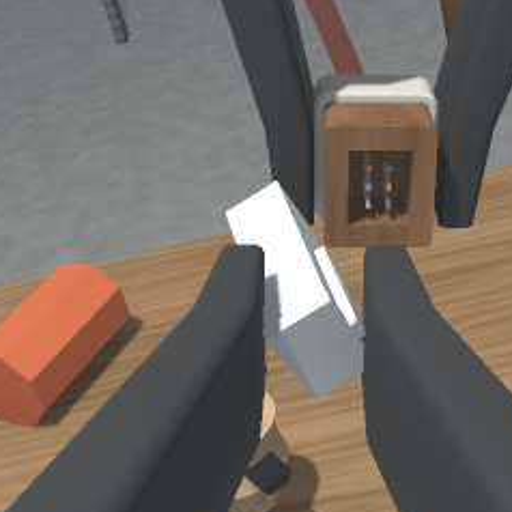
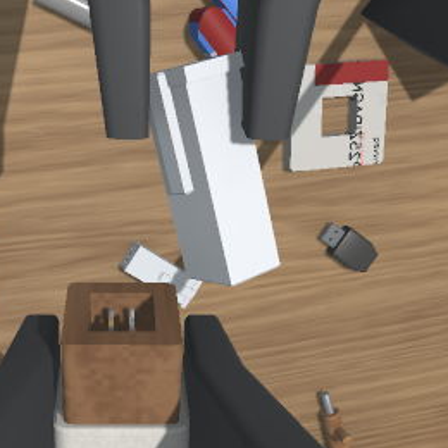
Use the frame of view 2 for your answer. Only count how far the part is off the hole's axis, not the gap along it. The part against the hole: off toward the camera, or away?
away
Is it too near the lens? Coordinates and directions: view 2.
No
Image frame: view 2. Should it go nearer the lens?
Yes
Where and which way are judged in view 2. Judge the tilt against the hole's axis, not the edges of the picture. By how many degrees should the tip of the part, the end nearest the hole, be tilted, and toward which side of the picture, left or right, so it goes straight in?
15° to the left
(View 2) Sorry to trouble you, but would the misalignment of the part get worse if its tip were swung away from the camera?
No
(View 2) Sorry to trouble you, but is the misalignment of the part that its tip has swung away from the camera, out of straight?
No
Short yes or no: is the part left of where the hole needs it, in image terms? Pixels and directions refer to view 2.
No
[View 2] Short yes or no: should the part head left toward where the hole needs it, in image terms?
Yes
